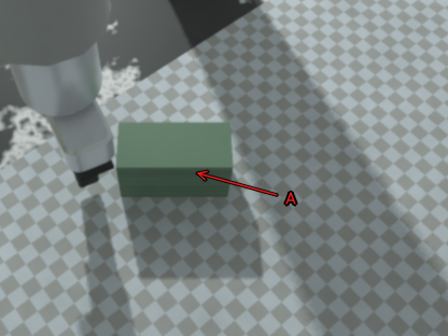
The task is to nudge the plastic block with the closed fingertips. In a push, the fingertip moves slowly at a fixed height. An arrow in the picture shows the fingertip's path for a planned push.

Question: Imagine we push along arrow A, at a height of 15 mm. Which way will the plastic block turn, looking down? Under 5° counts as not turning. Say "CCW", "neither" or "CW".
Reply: neither
